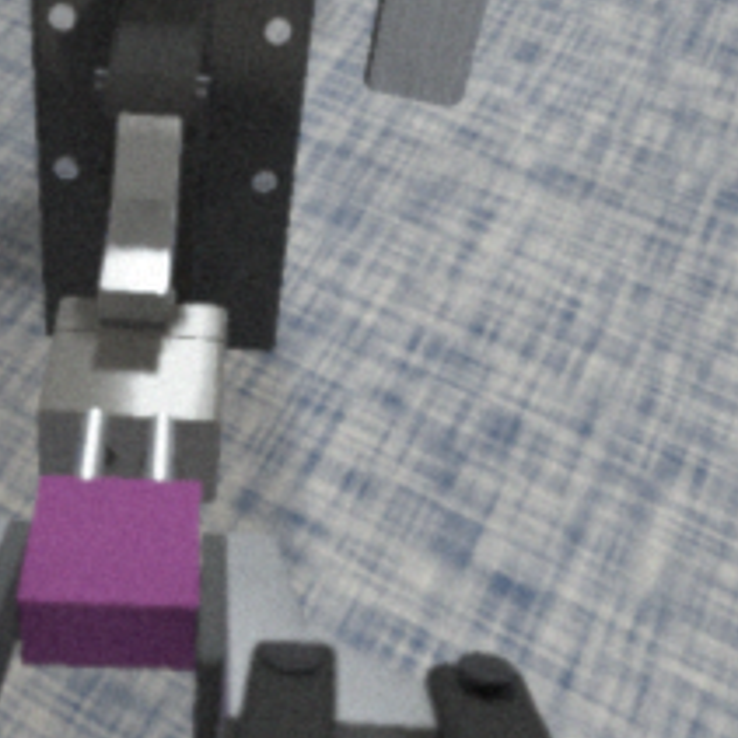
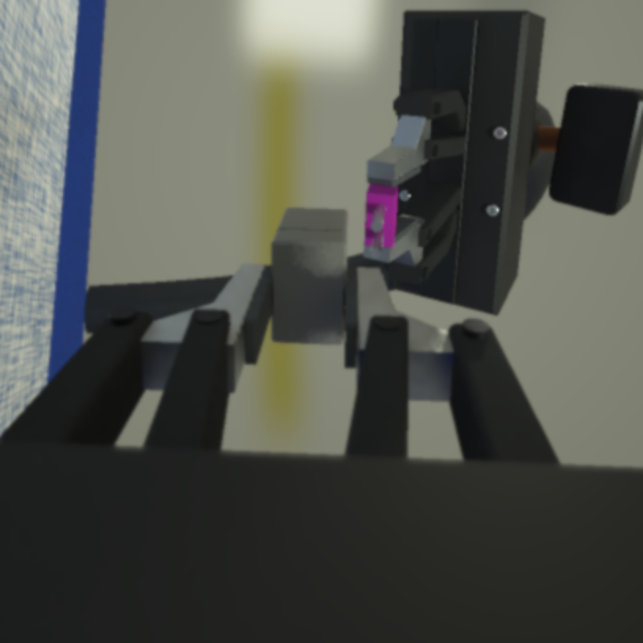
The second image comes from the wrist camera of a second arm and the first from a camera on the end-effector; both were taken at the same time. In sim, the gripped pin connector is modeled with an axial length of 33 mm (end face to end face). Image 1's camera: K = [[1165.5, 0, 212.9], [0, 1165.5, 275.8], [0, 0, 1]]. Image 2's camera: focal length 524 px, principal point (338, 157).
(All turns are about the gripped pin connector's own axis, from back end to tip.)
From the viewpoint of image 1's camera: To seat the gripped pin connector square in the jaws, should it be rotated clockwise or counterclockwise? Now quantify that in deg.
0°

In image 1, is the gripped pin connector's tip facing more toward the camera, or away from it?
away

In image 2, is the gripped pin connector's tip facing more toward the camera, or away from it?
toward
